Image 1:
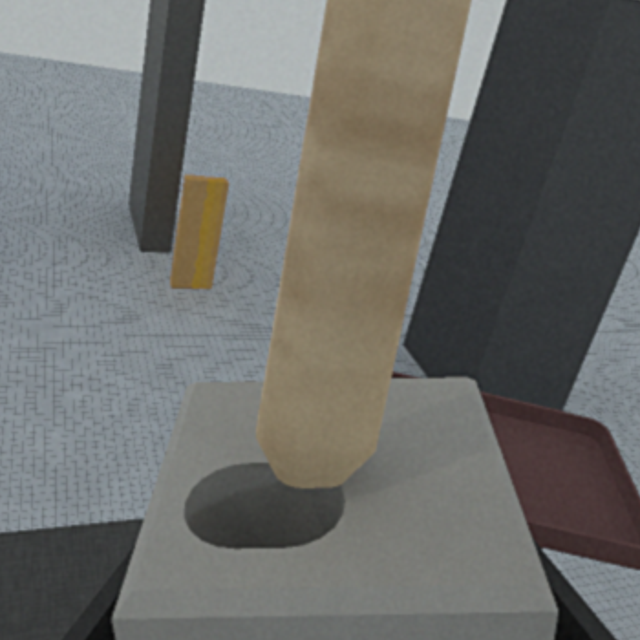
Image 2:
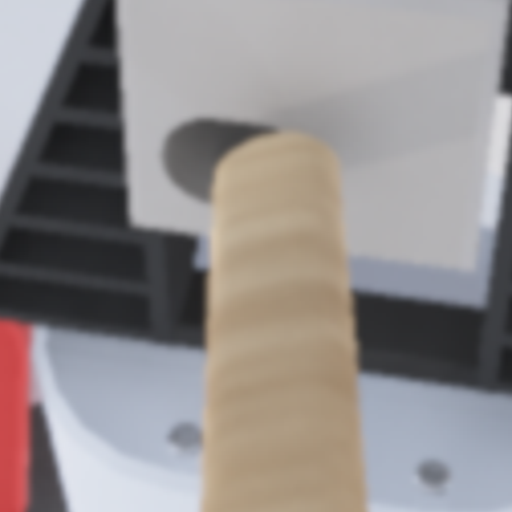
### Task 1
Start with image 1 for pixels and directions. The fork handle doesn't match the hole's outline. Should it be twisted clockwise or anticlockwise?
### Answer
clockwise
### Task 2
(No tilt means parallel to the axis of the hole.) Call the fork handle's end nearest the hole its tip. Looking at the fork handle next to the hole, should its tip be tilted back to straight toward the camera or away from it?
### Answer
Its tip should be tilted back away from the camera.
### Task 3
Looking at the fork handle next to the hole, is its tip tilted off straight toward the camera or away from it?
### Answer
Its tip is tilted off toward the camera.
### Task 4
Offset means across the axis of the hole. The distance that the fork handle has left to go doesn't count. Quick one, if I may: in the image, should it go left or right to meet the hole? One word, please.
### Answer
left
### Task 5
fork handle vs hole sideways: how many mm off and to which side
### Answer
5 mm, right
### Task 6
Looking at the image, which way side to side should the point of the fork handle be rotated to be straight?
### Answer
Right
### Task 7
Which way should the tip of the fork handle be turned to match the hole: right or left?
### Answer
Right
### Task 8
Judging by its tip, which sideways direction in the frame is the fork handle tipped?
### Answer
Left
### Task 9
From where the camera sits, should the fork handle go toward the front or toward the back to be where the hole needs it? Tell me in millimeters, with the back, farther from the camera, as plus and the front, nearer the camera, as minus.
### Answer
-3 mm
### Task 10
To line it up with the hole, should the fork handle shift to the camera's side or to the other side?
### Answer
the camera's side
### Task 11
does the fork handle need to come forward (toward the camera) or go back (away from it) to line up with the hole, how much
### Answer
forward, 3 mm
